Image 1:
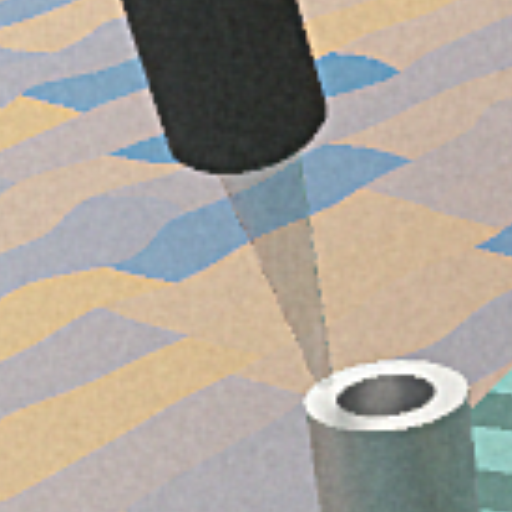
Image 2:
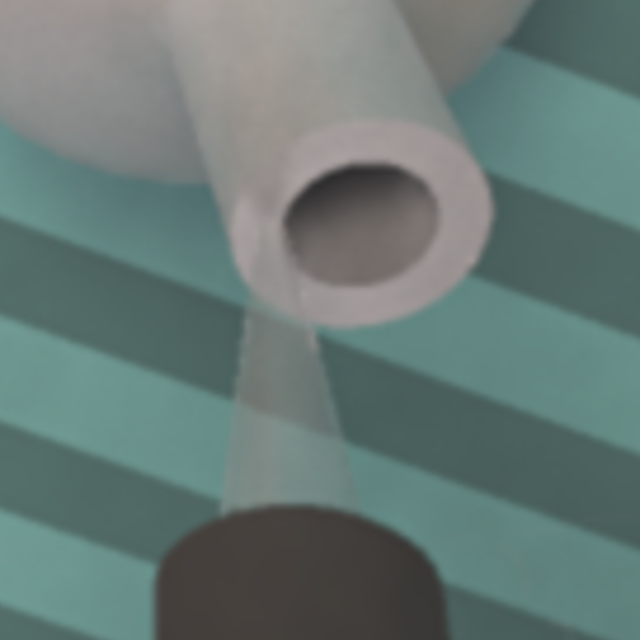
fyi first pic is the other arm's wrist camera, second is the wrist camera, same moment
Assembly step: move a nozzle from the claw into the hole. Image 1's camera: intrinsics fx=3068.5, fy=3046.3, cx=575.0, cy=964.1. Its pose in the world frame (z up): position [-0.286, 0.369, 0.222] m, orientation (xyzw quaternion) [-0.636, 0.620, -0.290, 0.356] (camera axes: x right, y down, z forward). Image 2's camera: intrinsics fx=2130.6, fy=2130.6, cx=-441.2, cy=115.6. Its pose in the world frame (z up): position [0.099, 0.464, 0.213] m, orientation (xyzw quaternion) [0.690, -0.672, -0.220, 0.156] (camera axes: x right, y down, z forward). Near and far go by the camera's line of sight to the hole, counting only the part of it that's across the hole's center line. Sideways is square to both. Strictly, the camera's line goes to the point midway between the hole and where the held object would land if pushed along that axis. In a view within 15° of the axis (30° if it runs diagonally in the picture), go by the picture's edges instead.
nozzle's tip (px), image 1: [325, 382]
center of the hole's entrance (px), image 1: [386, 395]
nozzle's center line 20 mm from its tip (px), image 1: [277, 223]
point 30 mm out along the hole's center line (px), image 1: [354, 125]
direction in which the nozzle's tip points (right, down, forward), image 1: [0.19, 0.69, 0.70]
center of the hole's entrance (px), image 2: [360, 225]
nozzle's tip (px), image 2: [271, 231]
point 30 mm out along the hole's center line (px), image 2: [476, 509]
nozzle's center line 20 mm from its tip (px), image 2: [286, 448]
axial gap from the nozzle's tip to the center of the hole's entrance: 1.6 mm
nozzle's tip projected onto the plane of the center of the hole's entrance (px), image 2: [267, 218]
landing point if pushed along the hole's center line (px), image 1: [327, 396]

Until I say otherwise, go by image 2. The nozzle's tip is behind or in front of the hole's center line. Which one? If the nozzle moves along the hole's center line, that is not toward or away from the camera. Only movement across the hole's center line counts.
in front

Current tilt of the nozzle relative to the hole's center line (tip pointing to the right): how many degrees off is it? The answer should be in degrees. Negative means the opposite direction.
10

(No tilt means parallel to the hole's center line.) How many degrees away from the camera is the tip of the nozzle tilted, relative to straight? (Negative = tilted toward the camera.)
-7°

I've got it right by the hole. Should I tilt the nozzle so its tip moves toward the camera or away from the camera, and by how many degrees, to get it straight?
Tip away from the camera, 7°

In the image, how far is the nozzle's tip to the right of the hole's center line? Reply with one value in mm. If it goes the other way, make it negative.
-5.7
